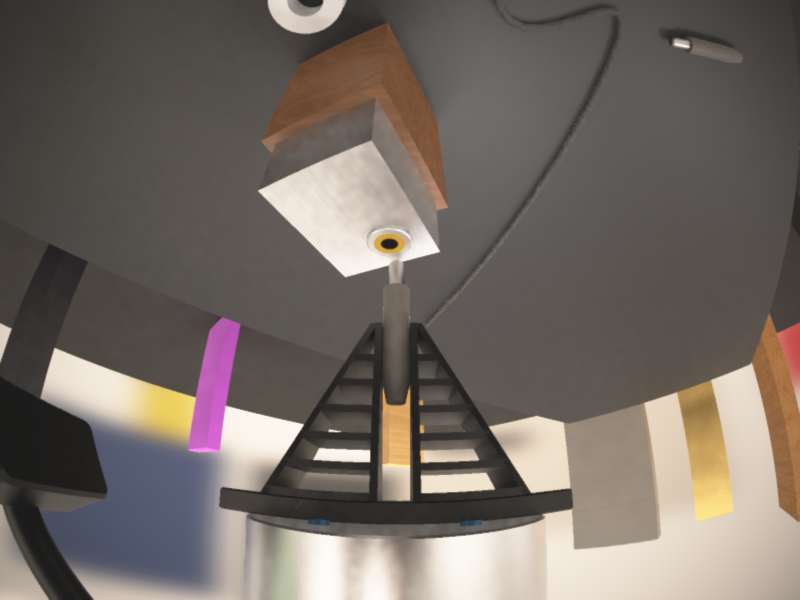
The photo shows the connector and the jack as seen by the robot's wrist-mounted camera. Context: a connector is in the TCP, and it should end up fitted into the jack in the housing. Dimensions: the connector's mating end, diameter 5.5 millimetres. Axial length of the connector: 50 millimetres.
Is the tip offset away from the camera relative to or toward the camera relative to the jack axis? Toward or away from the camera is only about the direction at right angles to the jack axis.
Away
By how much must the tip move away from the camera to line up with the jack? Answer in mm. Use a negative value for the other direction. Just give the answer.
-11
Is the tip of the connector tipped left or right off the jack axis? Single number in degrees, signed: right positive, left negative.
0
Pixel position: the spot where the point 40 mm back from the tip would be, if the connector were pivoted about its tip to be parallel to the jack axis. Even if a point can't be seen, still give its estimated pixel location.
(396, 372)
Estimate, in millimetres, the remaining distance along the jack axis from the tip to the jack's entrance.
0 mm
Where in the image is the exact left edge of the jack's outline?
(380, 243)
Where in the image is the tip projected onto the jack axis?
(389, 244)
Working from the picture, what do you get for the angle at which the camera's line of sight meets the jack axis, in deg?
51 deg
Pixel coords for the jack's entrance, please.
(389, 244)
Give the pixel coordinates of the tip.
(396, 263)
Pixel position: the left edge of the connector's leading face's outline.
(391, 263)
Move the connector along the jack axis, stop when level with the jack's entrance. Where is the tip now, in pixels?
(396, 263)
